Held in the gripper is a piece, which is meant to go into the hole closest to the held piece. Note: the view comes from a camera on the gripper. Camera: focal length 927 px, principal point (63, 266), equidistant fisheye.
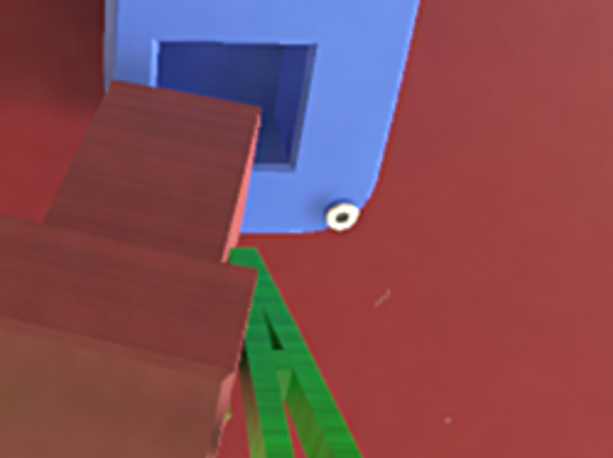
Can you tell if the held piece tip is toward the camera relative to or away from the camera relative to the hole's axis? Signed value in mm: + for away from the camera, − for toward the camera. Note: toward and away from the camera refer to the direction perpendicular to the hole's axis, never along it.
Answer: +3.4

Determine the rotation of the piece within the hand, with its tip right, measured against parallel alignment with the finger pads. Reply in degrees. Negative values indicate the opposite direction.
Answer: +17

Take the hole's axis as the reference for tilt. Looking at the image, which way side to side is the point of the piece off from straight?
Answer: Right

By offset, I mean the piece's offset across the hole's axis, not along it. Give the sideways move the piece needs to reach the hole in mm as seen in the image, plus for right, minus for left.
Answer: +8.8 mm

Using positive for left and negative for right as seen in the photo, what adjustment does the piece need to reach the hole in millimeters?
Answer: -8.8 mm

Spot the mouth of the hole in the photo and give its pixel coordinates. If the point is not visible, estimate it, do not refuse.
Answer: (228, 109)

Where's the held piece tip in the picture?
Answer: (180, 150)

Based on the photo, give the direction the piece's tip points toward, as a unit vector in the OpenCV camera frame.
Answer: [0.30, -0.69, 0.66]

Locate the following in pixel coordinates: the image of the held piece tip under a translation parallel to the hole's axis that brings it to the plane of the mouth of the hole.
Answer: (178, 136)
